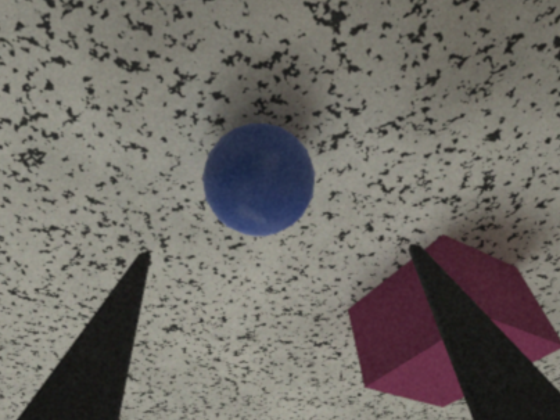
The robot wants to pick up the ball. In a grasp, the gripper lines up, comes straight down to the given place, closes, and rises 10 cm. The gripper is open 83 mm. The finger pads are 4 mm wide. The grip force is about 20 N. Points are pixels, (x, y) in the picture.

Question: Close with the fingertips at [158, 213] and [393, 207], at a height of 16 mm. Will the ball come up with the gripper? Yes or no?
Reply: No
